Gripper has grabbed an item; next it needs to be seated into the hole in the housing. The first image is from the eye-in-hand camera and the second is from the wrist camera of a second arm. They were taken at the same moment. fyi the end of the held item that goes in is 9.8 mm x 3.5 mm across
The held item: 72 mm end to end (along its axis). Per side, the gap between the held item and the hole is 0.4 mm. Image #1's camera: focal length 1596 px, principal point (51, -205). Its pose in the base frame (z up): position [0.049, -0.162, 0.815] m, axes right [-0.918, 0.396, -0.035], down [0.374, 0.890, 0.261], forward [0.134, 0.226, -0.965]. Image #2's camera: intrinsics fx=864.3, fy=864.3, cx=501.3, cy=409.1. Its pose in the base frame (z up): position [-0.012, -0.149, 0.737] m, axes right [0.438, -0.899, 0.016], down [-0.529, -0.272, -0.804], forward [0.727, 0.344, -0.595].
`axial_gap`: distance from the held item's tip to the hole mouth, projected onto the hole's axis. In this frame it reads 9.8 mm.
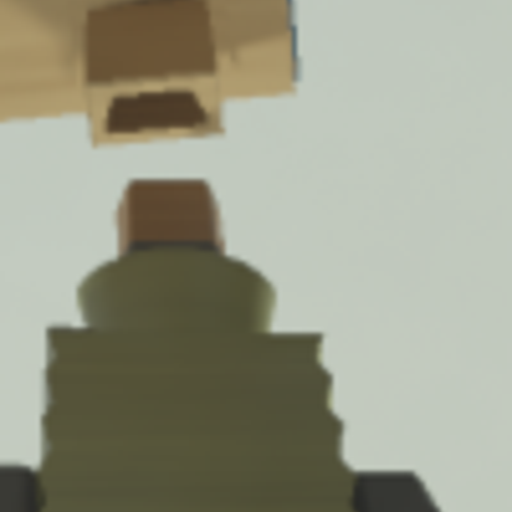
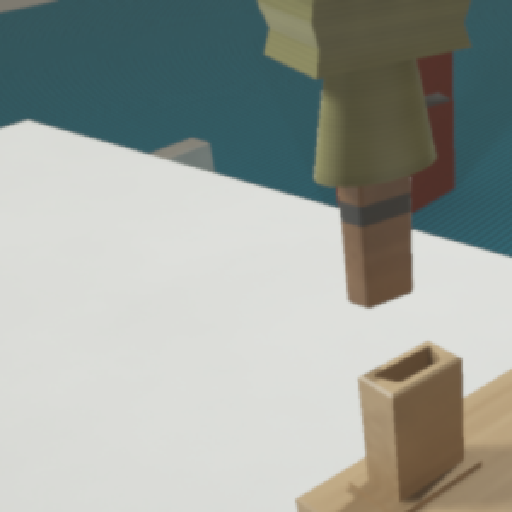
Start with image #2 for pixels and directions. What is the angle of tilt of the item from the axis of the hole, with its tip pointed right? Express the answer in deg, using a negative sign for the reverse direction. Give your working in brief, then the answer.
Tip at (384, 295)
30 mm back along its center line: (371, 65)
If it were straight, that would be at (367, 63)
The difference has a component of 3.8 px right
At about 8.88 px/mm, that's 3.8 / 8.88 = 0.4 mm
Its rear end leans asin(0.4 / 30) = 1° that way, so its tip points left
Answer: -1

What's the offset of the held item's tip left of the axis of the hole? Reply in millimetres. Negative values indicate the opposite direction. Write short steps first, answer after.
Tip at (384, 295), hole at (410, 365)
Gap along the axis ≈ 9.8 mm
Pushed straight in, it lands at (389, 357)
Its miss has a component of 21.2 px left
Scale that way ≈ 7.18 px/mm
Offset = 21.2 / 7.18 = 3.0 mm
Answer: +3.0

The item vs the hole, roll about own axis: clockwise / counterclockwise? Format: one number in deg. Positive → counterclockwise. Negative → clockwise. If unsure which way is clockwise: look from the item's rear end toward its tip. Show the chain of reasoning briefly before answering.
Across its tip, its midline runs from (356, 306) to (411, 285)
Matched to the hole, that would run from (358, 308) to (409, 284)
So it's rolled about 6° clockwise
Answer: -6

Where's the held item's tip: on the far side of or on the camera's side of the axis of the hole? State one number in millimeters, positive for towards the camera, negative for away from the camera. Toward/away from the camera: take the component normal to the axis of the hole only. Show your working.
Image #2: tip at (384, 295), hole at (410, 365)
Image #1: tip at (168, 194), hole at (154, 111)
Let g be the gap along the axis, d the offset away from image #2's camera, and s the offset to the right in image #2
s ≈ -3.0 mm
In image #2 it looks 9.5 mm out along the axis: 0.83 g + 0.55 d + 0.01 s = 9.5
In image #1 it looks 0.8 mm across the axis (right is positive): -0.61 d - 0.79 s = 0.8
Solving: g = 9.8 mm, d = 2.6 mm
Answer: -2.6
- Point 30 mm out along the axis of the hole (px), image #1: (164, 277)
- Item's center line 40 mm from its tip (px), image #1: (189, 468)
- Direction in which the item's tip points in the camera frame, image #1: [0.03, -0.23, 0.97]
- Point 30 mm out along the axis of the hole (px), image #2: (399, 154)
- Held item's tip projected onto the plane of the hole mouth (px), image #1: (164, 145)

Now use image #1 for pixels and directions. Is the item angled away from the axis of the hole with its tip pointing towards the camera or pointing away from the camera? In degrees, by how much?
Away, 2°

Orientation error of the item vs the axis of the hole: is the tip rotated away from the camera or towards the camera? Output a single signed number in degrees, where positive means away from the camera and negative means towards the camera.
+2
